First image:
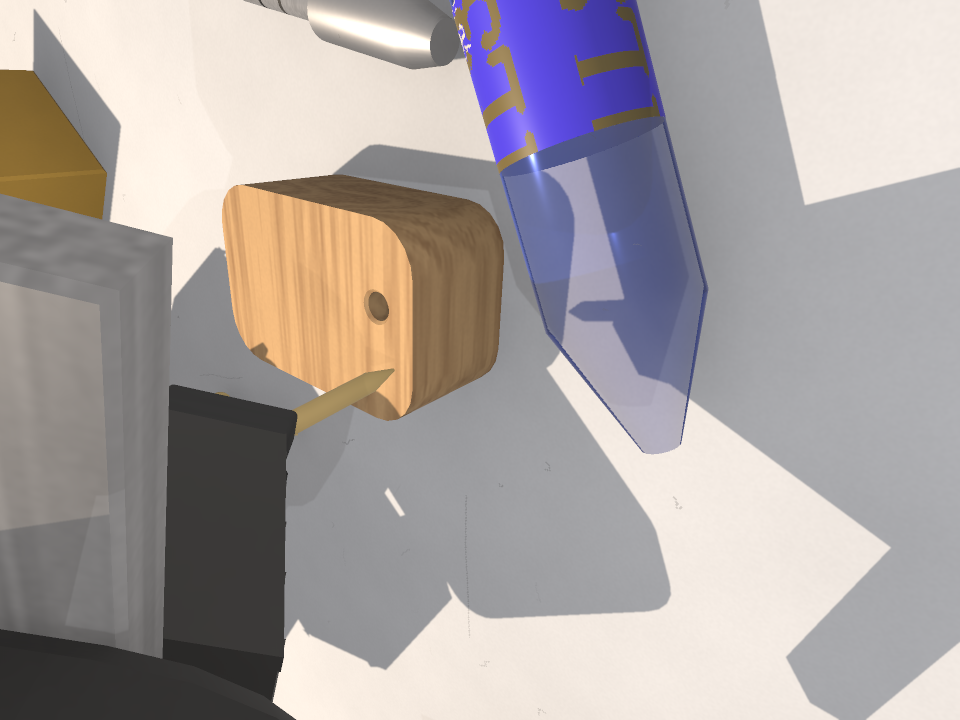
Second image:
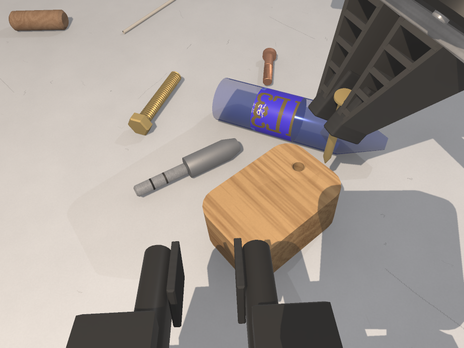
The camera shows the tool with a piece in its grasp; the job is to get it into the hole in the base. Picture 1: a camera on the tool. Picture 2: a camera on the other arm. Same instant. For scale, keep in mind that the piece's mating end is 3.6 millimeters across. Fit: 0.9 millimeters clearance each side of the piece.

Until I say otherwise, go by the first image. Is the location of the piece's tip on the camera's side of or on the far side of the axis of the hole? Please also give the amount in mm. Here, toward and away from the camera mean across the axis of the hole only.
3 mm to the camera's side
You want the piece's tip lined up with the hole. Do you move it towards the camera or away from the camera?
Away
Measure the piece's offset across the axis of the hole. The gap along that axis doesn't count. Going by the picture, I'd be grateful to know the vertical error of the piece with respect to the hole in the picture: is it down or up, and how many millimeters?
Down, 11 mm
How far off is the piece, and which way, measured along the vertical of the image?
11 mm toward the bottom
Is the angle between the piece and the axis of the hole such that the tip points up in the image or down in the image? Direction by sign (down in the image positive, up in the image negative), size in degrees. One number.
-4
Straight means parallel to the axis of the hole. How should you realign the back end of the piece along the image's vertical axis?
Tilt it up
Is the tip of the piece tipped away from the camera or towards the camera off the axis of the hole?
Towards
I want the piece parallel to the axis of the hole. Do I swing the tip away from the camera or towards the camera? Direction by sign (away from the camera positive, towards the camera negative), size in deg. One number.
5
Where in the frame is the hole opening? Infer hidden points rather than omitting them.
(376, 307)
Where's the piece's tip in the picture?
(393, 369)
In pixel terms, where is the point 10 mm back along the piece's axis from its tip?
(348, 393)
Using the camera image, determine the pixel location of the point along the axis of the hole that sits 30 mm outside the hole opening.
(223, 356)
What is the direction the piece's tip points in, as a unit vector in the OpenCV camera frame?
[0.66, -0.38, 0.65]
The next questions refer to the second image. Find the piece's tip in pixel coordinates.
(325, 162)
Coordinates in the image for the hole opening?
(298, 165)
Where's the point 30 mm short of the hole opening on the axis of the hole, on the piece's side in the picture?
(303, 119)
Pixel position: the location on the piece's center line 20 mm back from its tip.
(333, 136)
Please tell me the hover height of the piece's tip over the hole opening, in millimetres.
3
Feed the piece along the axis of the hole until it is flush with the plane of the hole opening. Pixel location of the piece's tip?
(324, 167)
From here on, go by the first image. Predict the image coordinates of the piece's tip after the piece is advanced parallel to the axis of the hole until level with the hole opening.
(407, 363)
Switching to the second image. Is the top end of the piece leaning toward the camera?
Yes
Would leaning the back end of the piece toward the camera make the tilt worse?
Yes
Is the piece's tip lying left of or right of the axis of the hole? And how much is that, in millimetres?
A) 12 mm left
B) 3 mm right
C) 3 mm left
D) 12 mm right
D
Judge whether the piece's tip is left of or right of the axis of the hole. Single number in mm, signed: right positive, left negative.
12
